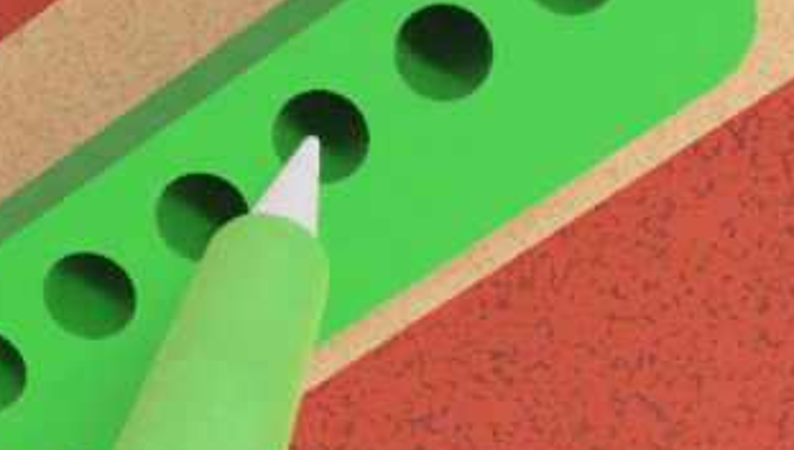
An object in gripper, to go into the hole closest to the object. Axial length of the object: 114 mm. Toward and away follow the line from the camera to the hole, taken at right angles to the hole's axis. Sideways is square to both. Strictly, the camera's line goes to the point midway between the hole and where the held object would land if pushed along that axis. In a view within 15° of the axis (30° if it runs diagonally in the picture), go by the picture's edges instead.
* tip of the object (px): (311, 143)
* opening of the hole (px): (320, 137)
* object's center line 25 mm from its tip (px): (286, 215)
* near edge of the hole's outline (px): (337, 93)
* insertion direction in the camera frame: [0.00, -0.40, 0.92]
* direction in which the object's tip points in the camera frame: [-0.01, -0.40, 0.92]
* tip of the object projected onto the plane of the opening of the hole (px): (320, 121)
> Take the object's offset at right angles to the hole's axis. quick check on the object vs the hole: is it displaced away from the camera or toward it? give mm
toward the camera, 1.8 mm
